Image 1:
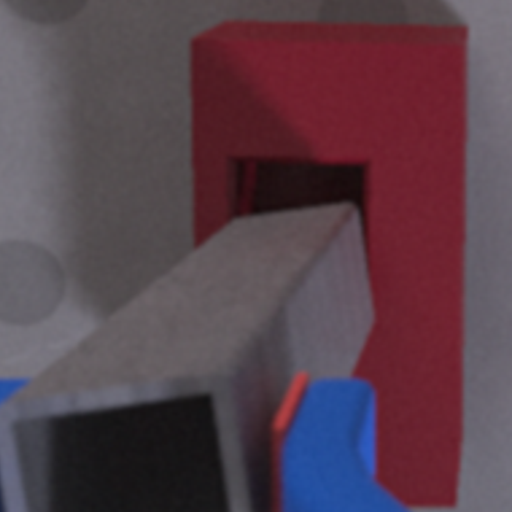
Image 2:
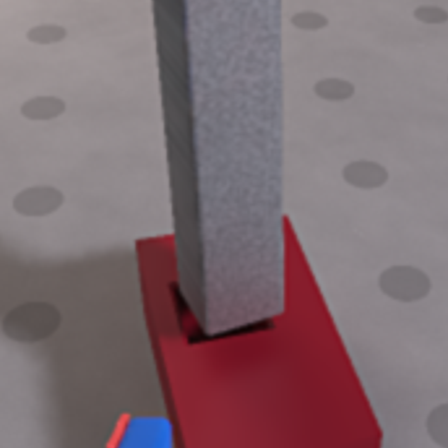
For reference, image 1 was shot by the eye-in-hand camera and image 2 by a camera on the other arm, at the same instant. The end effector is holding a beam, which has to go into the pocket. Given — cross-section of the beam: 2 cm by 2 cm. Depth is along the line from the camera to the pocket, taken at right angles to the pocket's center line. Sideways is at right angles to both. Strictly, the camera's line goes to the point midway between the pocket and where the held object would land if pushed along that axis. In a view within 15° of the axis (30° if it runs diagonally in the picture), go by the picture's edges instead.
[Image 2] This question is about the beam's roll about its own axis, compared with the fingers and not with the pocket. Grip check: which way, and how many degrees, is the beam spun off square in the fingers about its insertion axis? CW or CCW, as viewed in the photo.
CCW 9°

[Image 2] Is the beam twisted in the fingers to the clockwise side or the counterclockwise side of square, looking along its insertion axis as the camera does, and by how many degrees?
the counterclockwise side, 9 degrees

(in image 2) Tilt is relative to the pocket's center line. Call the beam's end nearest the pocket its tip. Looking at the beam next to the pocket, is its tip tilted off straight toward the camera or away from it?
Its tip is tilted off toward the camera.

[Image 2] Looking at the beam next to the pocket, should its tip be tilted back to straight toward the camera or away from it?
Its tip should be tilted back away from the camera.

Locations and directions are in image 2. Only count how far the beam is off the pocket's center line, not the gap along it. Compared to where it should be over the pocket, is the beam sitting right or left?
right

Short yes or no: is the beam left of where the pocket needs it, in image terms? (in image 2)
No

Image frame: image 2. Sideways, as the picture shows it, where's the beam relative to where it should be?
Too far right

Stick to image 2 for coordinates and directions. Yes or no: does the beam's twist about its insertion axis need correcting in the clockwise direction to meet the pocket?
Yes

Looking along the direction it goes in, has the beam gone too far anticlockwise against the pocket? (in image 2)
Yes

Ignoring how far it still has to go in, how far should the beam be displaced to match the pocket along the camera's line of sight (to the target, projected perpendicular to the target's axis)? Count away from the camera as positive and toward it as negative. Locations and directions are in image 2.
+5.4 mm

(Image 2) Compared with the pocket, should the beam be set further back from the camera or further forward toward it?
Further back

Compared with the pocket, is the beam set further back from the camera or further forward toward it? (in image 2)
Further forward
